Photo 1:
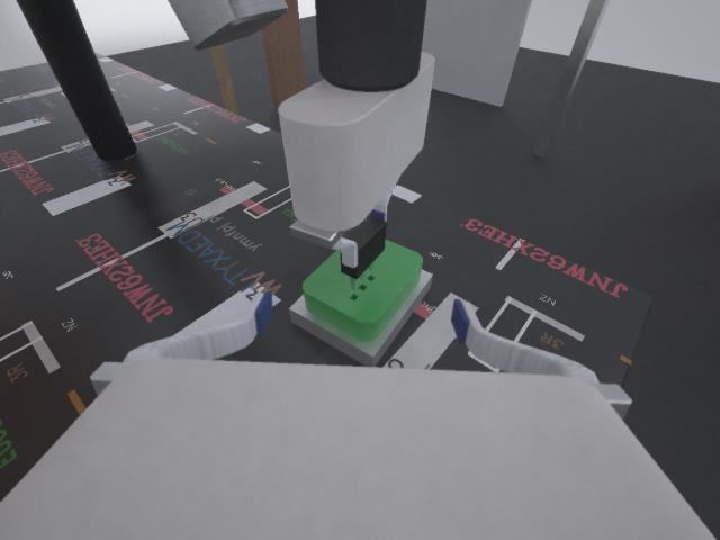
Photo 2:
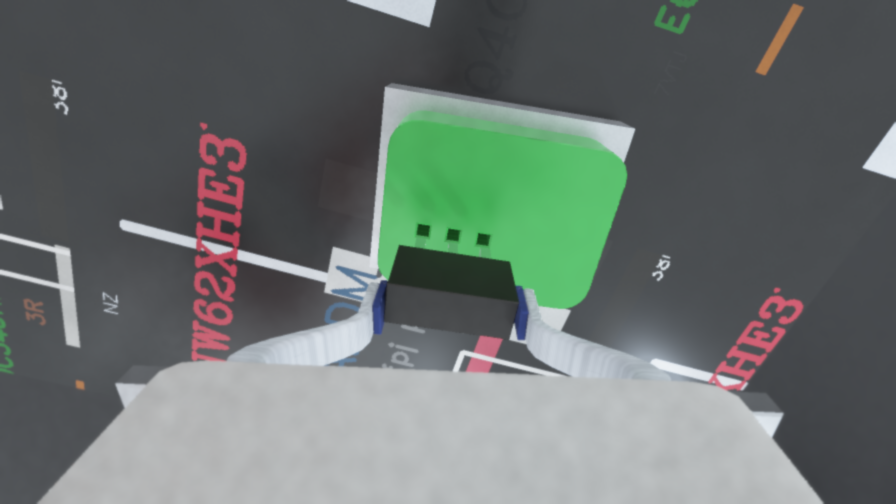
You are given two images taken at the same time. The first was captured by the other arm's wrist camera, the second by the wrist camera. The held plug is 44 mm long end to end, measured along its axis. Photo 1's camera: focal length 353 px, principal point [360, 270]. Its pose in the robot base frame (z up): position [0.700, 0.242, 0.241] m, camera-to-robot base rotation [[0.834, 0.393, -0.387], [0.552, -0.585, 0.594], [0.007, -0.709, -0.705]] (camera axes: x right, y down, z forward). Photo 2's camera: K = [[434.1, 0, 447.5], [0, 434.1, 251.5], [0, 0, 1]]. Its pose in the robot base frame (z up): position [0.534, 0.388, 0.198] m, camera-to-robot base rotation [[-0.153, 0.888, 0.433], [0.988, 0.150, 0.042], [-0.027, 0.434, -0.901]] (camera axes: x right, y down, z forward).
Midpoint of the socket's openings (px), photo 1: [362, 286]
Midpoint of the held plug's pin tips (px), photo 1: [363, 278]
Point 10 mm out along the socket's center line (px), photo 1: [362, 277]
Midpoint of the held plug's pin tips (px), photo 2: [452, 247]
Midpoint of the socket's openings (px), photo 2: [453, 235]
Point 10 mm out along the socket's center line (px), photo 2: [452, 246]
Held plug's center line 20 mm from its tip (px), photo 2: [451, 272]
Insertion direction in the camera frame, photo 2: [0.03, -0.43, 0.90]
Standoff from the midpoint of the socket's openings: 9.7 mm
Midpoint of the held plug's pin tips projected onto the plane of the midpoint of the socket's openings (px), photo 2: [453, 236]
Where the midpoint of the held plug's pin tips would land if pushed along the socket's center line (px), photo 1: [363, 287]
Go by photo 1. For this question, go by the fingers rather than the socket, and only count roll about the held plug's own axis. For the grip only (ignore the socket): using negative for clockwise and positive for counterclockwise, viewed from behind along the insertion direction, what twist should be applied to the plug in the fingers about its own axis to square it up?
7.0°
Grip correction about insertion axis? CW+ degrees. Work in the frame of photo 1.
-7.0°
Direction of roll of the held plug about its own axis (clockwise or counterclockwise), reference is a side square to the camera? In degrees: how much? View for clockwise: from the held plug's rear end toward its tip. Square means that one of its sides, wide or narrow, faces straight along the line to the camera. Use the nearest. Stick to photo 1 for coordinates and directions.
32.2° clockwise
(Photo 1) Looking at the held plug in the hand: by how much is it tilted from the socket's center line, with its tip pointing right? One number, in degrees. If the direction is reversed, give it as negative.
0.0
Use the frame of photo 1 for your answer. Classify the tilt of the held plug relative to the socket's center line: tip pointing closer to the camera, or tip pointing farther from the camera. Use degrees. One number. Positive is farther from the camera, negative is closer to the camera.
-0.1
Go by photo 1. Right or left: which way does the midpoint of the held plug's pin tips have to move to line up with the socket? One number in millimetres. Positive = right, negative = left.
-0.4
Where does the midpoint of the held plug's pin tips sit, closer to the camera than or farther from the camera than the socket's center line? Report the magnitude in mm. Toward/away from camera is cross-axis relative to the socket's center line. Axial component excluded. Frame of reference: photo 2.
0.5 mm farther
